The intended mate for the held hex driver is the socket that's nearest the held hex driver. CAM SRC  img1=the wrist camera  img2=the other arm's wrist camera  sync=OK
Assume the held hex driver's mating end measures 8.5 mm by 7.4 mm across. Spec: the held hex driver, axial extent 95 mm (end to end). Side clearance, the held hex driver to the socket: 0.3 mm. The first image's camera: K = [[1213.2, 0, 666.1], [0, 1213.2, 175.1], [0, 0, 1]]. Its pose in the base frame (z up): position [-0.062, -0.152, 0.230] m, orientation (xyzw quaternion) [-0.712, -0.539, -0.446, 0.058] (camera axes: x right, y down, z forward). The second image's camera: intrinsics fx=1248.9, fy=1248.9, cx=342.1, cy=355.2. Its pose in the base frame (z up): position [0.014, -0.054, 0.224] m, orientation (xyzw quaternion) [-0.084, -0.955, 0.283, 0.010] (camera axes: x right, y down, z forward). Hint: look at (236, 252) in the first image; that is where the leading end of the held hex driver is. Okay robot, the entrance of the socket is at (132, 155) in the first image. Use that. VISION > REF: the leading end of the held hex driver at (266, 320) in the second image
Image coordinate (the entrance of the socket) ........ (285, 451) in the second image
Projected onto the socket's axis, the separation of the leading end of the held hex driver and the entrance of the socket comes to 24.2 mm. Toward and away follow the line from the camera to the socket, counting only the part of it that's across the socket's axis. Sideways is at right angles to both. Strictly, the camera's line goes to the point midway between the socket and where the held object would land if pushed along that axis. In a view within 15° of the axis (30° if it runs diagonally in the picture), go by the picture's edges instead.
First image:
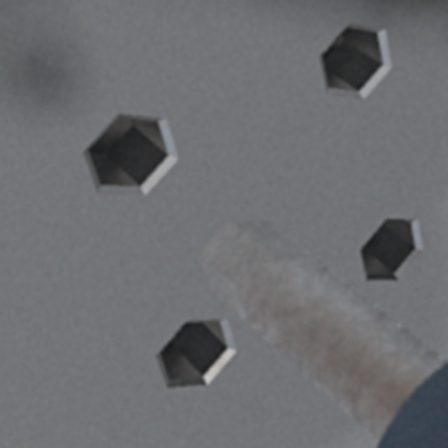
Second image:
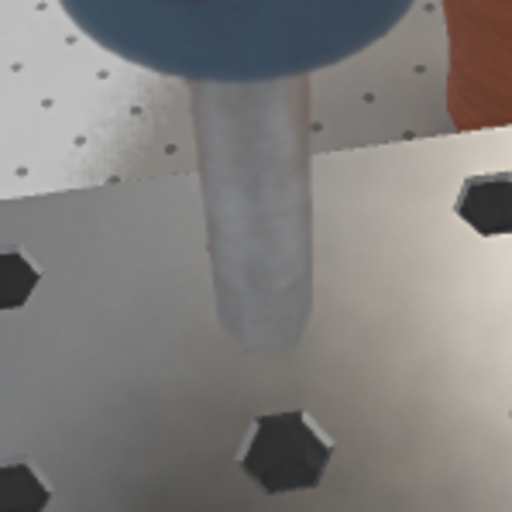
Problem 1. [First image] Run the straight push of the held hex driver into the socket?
Yes. It's lined up and straight, so guide it straight in.
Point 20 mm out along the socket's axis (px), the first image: (218, 232)
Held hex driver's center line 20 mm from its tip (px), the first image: (344, 343)
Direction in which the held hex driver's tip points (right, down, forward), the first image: [-0.70, -0.36, 0.62]
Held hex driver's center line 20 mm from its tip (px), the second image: (255, 170)
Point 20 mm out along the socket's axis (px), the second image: (270, 348)
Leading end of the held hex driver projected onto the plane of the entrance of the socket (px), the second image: (284, 449)
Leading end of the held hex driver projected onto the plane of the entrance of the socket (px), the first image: (130, 156)
